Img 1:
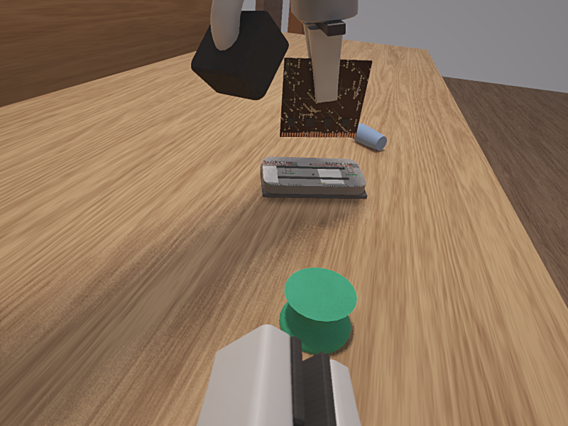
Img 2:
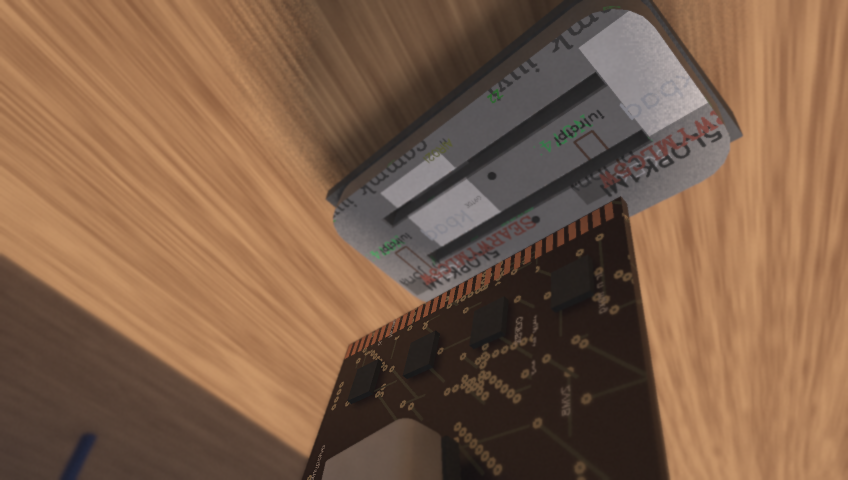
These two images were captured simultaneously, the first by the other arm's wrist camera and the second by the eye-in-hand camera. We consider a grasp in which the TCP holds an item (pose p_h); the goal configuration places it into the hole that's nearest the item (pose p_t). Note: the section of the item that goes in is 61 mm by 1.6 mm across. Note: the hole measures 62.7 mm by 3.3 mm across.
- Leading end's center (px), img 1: (317, 136)
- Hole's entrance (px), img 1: (314, 177)
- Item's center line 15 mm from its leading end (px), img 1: (320, 119)
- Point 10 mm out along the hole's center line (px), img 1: (315, 168)
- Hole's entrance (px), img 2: (478, 161)
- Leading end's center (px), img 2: (463, 285)
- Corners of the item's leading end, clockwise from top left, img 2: (352, 342), (614, 198), (620, 205), (358, 346)
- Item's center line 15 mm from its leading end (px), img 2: (450, 356)
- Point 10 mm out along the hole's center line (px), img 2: (472, 188)
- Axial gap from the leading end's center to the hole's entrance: 39 mm
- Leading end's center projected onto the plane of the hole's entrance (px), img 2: (487, 154)
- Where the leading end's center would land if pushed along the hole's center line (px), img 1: (310, 177)
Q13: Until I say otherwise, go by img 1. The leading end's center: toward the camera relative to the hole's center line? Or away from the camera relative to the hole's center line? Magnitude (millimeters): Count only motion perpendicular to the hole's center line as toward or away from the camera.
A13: 1 mm toward
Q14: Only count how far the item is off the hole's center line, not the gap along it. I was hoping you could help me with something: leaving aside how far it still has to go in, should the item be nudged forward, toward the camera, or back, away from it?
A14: back
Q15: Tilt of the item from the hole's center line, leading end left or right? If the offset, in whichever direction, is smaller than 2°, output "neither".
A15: neither
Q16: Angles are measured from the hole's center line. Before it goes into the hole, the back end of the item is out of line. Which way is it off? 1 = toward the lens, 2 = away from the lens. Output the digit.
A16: 1
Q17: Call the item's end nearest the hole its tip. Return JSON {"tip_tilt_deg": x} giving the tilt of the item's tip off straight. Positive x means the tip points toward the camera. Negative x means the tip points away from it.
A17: {"tip_tilt_deg": -2}
